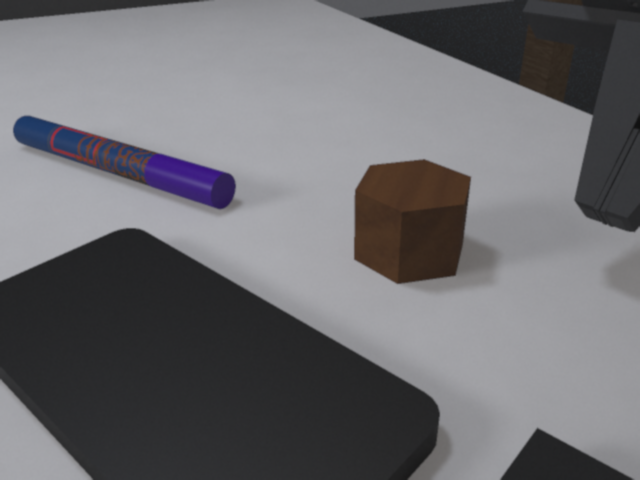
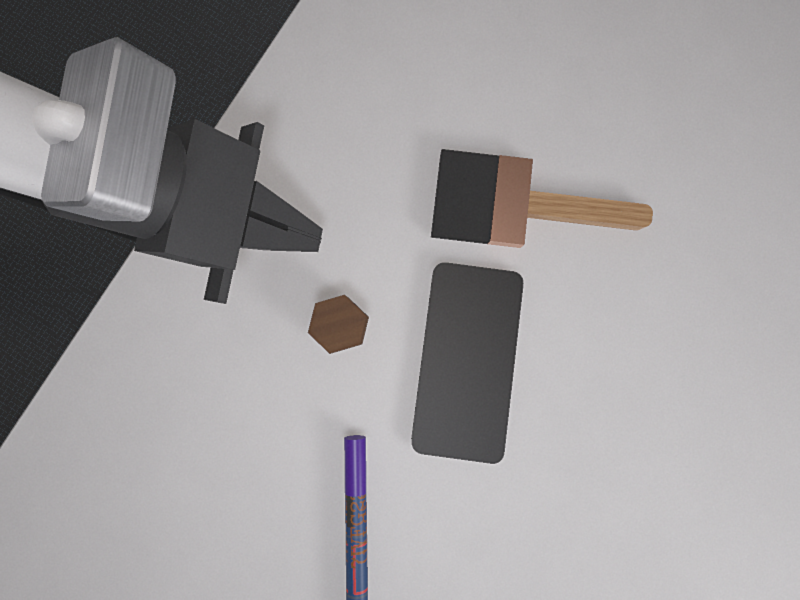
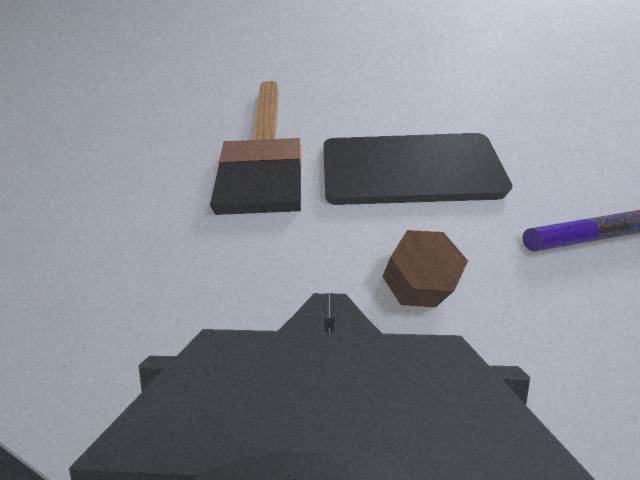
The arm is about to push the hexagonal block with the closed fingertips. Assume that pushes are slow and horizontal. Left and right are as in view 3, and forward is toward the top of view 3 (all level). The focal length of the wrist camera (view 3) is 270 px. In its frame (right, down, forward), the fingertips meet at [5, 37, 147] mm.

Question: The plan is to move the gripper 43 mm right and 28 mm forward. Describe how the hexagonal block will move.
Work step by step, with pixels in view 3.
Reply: The push goes from [329, 307] to [401, 260].
In view 3, it goes mostly right.
The center of mass is at [421, 269]. Projected to the push's height, it's at [426, 261].
The push's line passes above the center of mass.
Pushing right, above the center of mass, turns it clockwise.
Answer: It slides, and turns clockwise by about 15° (seen from above).
